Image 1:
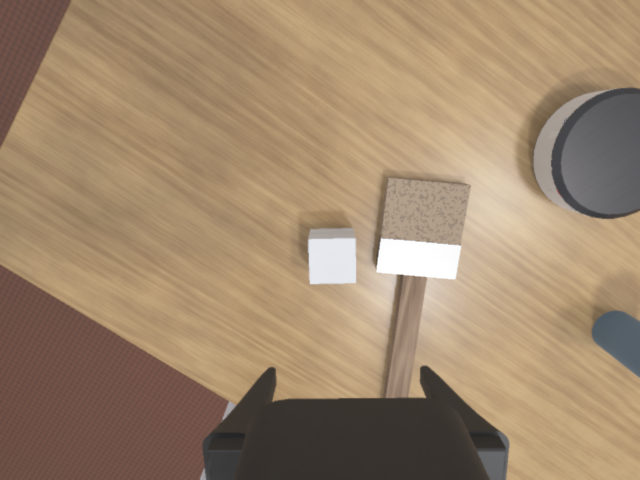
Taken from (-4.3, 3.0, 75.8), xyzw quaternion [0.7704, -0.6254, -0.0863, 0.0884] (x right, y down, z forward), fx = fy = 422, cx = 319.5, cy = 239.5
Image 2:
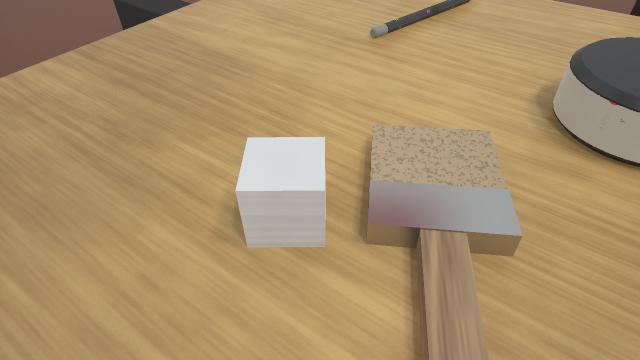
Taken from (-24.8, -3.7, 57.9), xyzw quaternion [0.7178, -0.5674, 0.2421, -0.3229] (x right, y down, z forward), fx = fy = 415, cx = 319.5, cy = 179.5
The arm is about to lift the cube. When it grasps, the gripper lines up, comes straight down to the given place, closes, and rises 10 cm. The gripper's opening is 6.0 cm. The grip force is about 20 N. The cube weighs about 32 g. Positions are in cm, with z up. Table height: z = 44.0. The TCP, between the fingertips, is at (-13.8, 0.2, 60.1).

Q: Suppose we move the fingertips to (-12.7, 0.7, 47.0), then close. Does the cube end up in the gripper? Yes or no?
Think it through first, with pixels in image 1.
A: Open fingertips: (293, 259) and (377, 257)
Their height above the table: 3.0 cm
Way in: clear.
The fingers overlap it by 0.3 cm from their tips.
Width at the pads: 3.2 cm
Once gripped, the pads press on it head-on.
Weight: about 32 g
Center of mass: (332, 254), 0.1 cm horizontally from the middle of where it's gripped
The pads can hold that.
Answer: Yes
